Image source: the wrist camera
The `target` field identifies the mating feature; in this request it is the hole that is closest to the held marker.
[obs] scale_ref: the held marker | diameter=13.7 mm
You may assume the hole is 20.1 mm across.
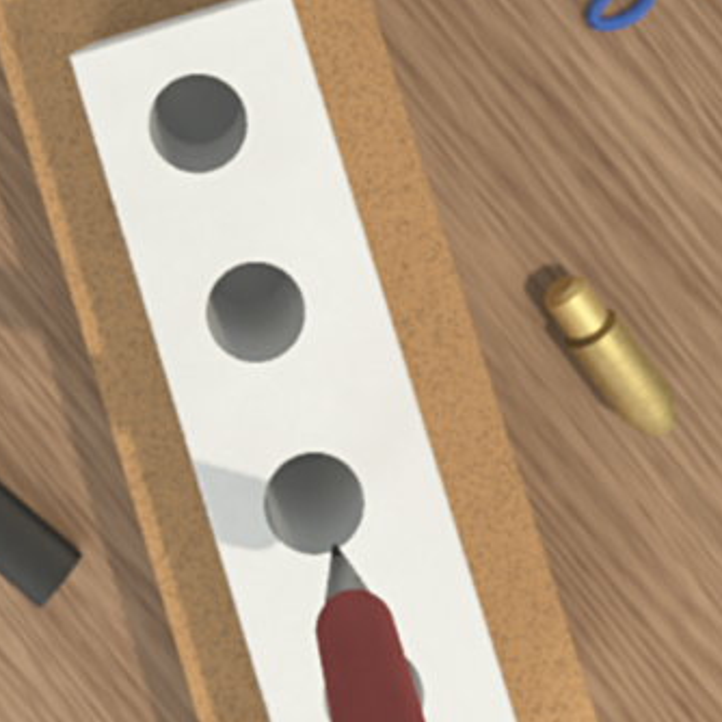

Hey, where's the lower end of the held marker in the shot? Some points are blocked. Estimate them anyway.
[335, 547]

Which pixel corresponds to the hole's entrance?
[314, 503]

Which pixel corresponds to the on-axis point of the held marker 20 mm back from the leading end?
[351, 612]

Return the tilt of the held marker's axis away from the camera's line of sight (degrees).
30

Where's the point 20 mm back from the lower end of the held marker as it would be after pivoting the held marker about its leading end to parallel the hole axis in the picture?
[351, 612]

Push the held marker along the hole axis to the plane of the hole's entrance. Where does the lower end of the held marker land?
[331, 534]

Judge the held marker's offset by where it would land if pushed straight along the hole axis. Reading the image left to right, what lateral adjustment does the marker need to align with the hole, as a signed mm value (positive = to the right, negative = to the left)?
-2 mm

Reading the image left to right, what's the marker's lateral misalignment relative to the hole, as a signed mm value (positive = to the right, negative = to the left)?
+2 mm

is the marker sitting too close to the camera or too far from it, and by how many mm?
too far from the camera, 7 mm

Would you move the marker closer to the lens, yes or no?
Yes
